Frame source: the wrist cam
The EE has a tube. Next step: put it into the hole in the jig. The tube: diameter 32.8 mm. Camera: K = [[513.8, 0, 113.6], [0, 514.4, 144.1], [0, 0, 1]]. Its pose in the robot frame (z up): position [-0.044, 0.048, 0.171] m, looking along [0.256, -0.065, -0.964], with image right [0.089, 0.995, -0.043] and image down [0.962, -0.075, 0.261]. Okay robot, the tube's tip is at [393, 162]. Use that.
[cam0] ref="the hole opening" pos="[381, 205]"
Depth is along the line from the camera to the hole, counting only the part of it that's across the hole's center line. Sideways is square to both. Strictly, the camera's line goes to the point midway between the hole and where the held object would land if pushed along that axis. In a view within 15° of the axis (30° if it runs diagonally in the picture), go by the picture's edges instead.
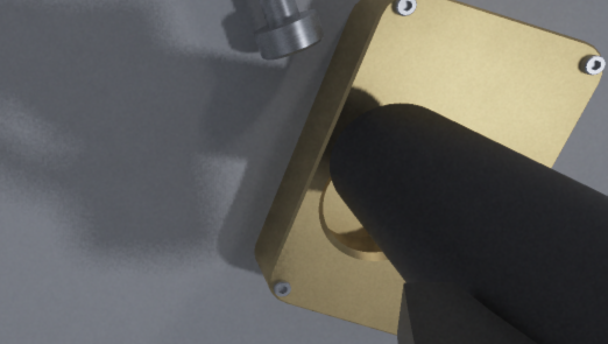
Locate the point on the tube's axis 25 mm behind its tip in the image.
[437, 198]
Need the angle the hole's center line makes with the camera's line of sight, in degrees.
32
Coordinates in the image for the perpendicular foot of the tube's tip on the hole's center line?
[405, 225]
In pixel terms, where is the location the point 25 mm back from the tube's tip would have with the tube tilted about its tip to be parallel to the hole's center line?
[446, 195]
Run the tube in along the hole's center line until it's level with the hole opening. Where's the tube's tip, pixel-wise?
[369, 147]
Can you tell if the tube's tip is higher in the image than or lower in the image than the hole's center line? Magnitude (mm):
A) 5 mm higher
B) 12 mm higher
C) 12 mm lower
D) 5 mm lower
B
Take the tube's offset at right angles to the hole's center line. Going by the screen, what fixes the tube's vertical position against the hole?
Bring it lower
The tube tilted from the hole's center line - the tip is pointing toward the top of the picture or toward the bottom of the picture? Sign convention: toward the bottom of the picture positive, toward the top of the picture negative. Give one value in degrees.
-4
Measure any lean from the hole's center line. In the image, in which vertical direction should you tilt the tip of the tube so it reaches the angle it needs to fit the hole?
Down
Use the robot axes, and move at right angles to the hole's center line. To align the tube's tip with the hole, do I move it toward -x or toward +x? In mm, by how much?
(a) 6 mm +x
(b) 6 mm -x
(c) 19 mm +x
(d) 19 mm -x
c
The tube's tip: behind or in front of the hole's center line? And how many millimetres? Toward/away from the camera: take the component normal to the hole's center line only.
15 mm in front
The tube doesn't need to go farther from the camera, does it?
Yes, it does.
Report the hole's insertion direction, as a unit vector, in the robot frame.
[0.00, 0.00, -1.00]
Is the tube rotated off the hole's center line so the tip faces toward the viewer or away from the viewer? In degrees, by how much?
2 deg away
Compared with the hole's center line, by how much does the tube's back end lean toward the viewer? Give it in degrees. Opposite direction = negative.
2
